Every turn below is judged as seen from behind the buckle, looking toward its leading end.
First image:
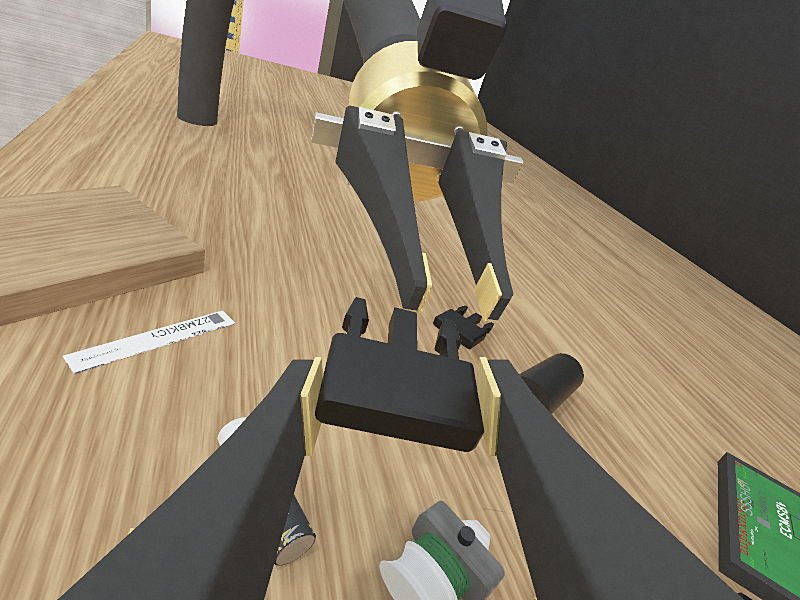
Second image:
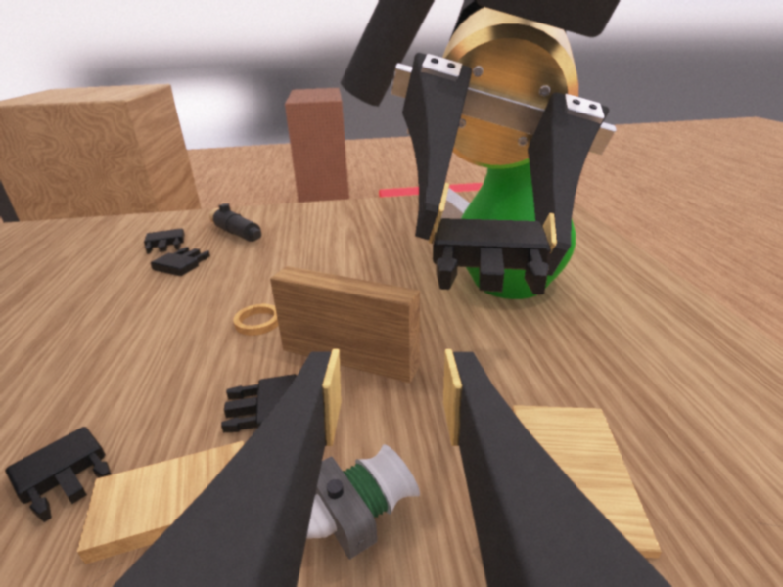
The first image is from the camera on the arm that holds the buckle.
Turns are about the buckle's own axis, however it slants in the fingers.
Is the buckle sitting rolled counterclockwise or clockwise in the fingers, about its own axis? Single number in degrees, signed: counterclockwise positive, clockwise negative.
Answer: -15.5
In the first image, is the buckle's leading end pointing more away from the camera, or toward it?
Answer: away
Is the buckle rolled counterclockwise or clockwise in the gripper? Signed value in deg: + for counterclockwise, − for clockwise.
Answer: -15.5
